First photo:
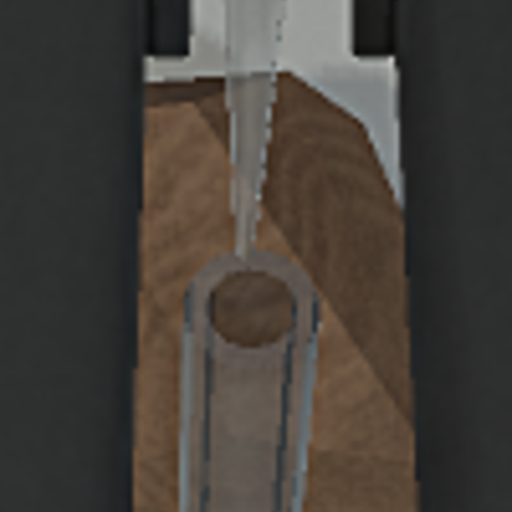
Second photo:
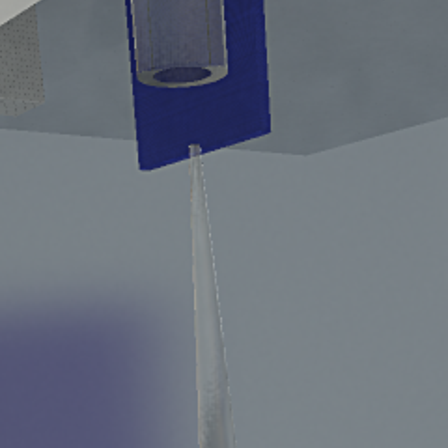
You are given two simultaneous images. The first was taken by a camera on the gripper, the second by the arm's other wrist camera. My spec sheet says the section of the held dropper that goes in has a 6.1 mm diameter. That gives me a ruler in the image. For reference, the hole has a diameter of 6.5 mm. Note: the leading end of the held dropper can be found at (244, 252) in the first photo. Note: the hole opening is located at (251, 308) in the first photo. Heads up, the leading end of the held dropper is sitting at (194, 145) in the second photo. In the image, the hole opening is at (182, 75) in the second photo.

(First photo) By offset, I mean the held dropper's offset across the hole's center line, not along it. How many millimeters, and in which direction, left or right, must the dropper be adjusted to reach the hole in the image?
0.8 mm, right
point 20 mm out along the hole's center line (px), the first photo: (260, 150)
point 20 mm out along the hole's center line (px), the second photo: (196, 261)
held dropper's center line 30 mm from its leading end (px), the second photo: (215, 412)
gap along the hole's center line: 0.74 cm
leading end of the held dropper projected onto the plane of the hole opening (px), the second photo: (189, 74)
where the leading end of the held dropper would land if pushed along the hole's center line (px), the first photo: (241, 308)
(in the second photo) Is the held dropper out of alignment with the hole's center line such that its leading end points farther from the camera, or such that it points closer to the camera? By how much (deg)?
0.0°
